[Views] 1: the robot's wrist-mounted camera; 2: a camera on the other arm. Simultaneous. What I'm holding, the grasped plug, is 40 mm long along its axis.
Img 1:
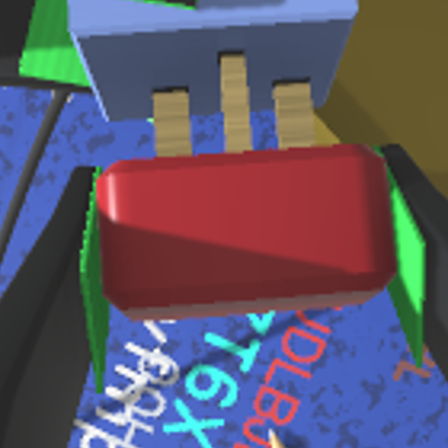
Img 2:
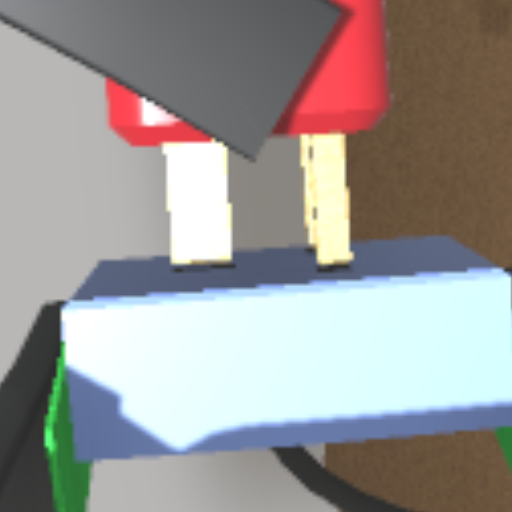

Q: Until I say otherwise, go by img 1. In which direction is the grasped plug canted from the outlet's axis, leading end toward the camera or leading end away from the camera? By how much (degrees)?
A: 0 degrees
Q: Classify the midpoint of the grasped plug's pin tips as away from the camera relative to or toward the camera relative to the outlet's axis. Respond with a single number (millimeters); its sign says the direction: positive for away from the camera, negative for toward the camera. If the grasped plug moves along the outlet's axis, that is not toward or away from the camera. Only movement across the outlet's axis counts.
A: 0
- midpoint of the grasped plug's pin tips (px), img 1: [231, 75]
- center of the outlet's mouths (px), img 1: [231, 70]
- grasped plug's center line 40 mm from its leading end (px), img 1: [250, 306]
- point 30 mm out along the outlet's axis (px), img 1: [244, 242]
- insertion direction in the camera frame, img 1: [-0.09, -0.97, 0.23]
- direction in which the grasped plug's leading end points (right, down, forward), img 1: [-0.09, -0.97, 0.23]
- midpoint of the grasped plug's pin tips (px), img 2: [258, 257]
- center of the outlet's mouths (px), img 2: [258, 263]
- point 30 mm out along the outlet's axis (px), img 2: [243, 44]
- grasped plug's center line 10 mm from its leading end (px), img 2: [253, 185]
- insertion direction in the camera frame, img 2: [0.07, 0.99, 0.10]
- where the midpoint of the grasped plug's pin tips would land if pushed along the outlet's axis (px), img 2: [258, 263]
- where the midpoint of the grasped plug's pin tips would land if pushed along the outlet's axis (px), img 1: [231, 70]
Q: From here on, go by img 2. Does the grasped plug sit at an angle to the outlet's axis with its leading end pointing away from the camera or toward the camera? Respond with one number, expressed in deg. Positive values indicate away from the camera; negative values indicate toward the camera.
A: 0
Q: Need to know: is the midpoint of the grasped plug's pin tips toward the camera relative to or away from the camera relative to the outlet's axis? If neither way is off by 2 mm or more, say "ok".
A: ok
